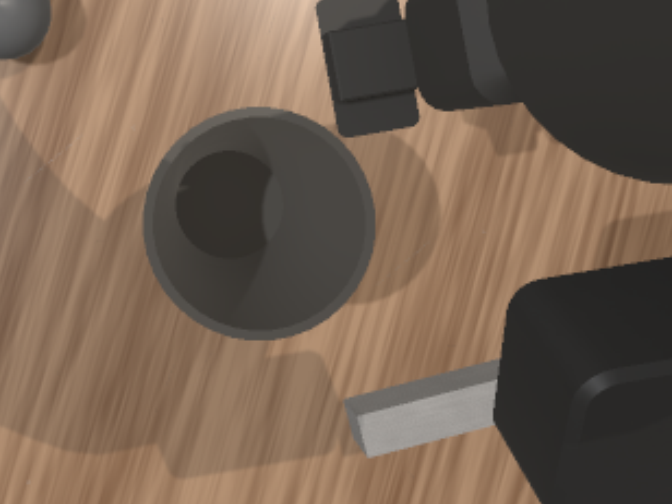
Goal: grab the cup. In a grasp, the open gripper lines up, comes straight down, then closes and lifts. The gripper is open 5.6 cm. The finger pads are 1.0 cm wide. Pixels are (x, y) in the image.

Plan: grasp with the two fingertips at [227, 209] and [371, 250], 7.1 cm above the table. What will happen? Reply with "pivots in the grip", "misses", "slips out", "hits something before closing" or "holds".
holds
